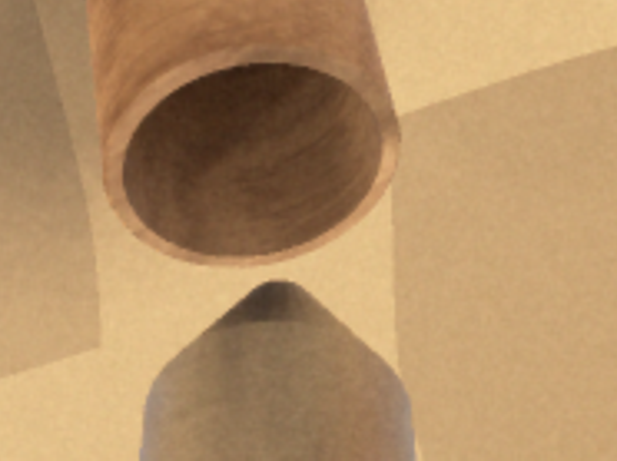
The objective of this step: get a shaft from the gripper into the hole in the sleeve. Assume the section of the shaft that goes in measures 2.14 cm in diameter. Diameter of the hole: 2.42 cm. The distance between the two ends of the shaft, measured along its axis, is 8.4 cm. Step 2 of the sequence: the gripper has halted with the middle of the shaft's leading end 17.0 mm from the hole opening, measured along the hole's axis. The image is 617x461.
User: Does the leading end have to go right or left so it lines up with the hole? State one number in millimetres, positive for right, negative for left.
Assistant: +0.1
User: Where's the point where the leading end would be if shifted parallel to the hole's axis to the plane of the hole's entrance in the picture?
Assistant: (252, 163)
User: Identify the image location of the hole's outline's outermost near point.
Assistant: (235, 65)
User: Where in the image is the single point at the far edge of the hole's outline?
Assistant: (270, 253)
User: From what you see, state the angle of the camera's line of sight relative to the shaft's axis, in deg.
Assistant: 44 degrees
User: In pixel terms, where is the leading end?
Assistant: (279, 306)
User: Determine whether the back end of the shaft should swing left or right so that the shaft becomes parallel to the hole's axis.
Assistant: Right
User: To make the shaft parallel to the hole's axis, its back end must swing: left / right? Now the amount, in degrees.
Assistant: Right, 8 degrees
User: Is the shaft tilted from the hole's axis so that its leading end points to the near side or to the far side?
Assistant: Far side
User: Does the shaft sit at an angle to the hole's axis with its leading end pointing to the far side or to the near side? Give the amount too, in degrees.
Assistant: Far side, 6 degrees
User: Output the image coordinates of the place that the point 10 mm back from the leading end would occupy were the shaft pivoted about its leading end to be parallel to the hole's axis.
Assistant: (297, 402)
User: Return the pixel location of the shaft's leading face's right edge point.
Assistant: (313, 302)
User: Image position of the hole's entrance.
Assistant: (253, 163)
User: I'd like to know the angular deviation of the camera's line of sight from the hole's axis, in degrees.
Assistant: 45 degrees
